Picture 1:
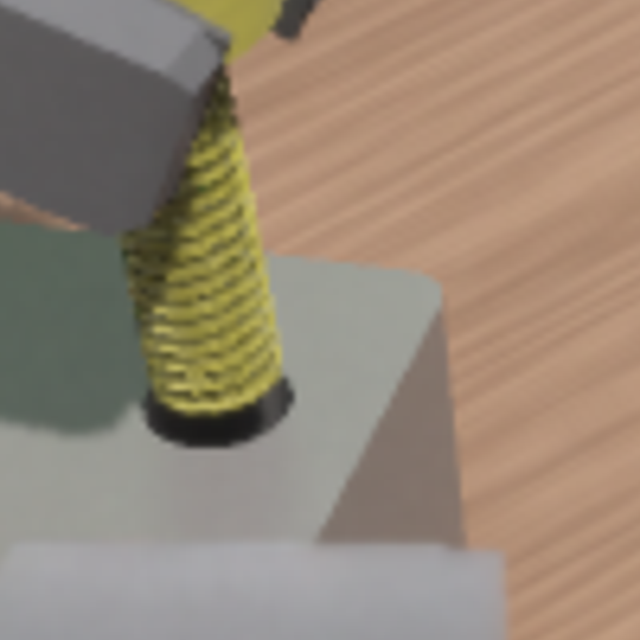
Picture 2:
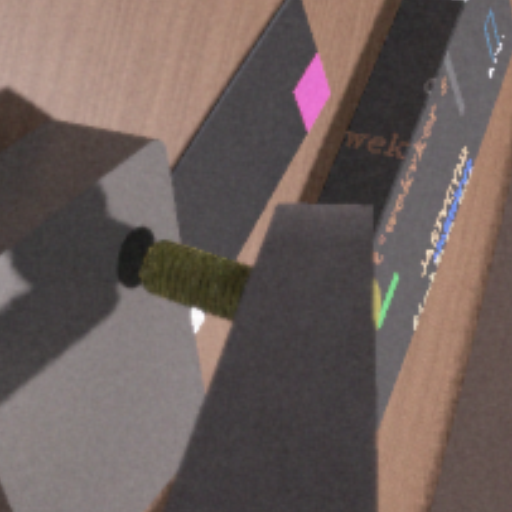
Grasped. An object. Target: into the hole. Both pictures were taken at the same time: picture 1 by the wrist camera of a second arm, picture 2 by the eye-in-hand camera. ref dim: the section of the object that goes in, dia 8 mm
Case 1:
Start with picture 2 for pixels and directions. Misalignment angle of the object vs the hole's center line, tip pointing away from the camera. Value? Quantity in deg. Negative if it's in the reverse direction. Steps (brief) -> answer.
Tip at (157, 266)
10 mm back along its center line: (215, 285)
If it were straight, that would be at (217, 283)
The difference has a component of 1.7 px closer to the camera
At about 3.72 px/mm, that's 1.7 / 3.72 = 0.5 mm
Its rear end leans asin(0.5 / 10) = 3° that way, so its tip points farther from the camera
Final answer: 3
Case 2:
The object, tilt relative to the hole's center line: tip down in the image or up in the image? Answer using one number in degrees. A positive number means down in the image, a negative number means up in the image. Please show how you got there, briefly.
Tip at (157, 266)
10 mm back along its center line: (215, 285)
If it were straight, that would be at (217, 283)
The difference has a component of 2.3 px down in the image
At about 7.55 px/mm, that's 2.3 / 7.55 = 0.3 mm
Its rear end leans asin(0.3 / 10) = 2° that way, so its tip points up in the image
Final answer: -2
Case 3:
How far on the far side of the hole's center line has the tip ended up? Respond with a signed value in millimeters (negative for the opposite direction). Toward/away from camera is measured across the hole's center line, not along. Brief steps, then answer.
Picture 2: tip at (157, 266), hole at (137, 257)
Picture 1: tip at (216, 375), hole at (217, 402)
Let g be the gap along the axis, d the offset away from picture 2's camera, and s the offset downward in picture 2
s ≈ 0.4 mm
In picture 2 it looks 3.1 mm out along the axis: 0.82 g + 0.57 d = 3.1
In picture 1 it looks 1.5 mm out along the axis: 0.81 g - 0.54 d - 0.24 s = 1.5
Solving: g = 2.9 mm, d = 1.3 mm
Final answer: 1.3
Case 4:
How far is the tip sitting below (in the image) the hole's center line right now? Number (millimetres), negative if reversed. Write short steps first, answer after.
Tip at (157, 266), hole at (137, 257)
Gap along the axis ≈ 2.8 mm
Pushed straight in, it lands at (141, 261)
Its miss has a component of 2.8 px down in the image
Scale that way ≈ 7.21 px/mm
Offset = 2.8 / 7.21 = 0.4 mm
Final answer: 0.4
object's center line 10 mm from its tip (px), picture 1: (187, 228)
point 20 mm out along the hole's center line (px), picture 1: (175, 106)
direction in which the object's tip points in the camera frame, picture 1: [0.14, 0.68, 0.72]
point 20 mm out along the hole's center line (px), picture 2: (260, 292)
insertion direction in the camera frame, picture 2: [-0.90, -0.23, 0.38]
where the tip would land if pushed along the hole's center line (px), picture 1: (222, 415)
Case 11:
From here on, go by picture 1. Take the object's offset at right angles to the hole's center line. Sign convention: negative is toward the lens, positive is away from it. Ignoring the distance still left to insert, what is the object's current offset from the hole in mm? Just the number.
-1.3
